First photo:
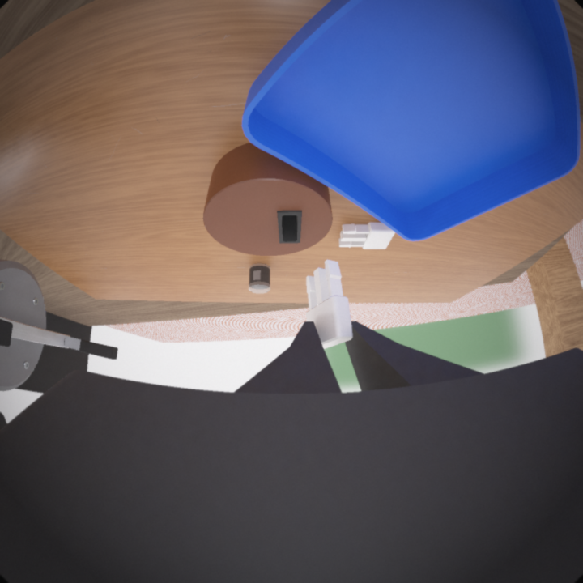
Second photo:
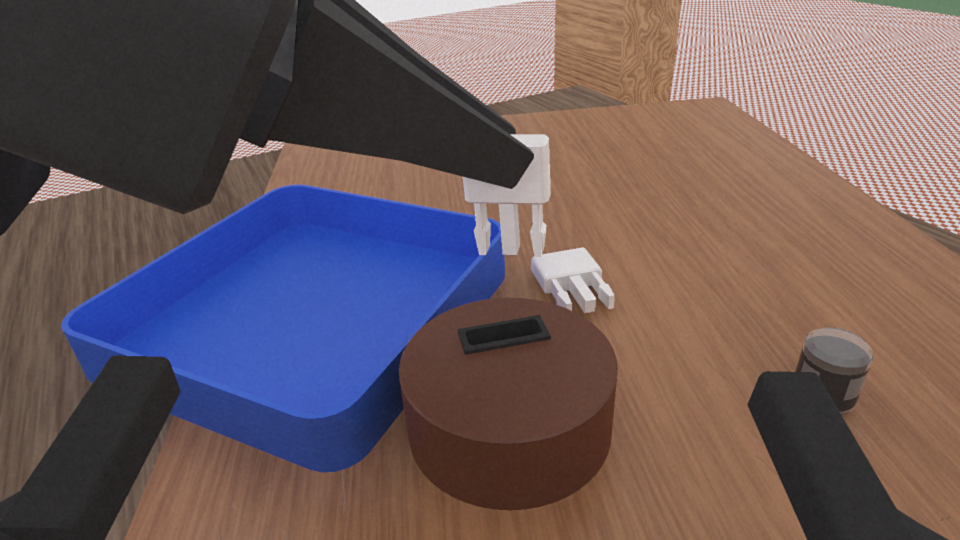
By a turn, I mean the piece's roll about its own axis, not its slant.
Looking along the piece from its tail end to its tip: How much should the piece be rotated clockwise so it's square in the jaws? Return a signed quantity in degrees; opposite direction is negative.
-26
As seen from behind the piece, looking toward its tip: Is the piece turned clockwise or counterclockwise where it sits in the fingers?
clockwise
